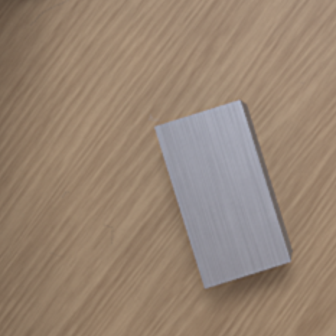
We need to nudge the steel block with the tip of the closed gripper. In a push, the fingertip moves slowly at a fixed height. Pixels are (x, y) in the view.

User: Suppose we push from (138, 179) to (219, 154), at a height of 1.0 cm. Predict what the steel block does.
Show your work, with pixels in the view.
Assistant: In the view, it goes mostly right.
The center of mass is at (227, 191).
The push's line passes above the center of mass.
Pushing right, above the center of mass, turns it clockwise.
Answer: It slides, and turns clockwise by about 35° (seen from above).
